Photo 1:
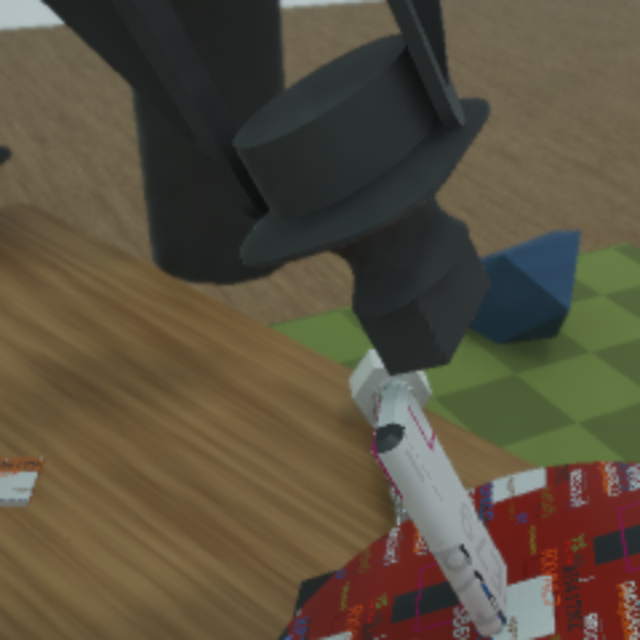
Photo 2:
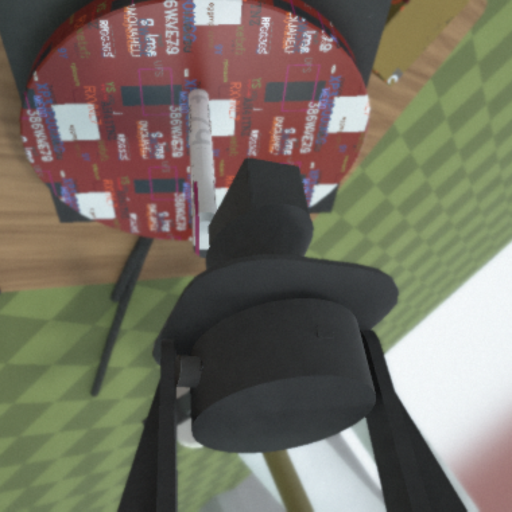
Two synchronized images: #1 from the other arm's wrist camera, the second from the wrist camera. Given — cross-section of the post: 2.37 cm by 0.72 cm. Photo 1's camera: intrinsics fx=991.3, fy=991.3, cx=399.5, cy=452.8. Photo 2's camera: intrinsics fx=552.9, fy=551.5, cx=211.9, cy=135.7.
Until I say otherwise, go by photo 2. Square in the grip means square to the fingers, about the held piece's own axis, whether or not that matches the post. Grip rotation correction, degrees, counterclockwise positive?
+17°

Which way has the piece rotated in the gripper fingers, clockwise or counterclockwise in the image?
Clockwise

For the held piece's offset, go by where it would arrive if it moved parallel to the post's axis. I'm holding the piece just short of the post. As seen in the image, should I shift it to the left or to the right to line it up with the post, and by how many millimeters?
To the left, 13.9 mm

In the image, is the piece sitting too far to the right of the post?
Yes

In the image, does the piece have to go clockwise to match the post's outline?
No.

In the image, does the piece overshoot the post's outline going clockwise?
Yes.

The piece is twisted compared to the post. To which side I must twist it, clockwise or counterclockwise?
Counterclockwise

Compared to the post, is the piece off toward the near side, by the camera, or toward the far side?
Toward the near side, 21.5 mm.
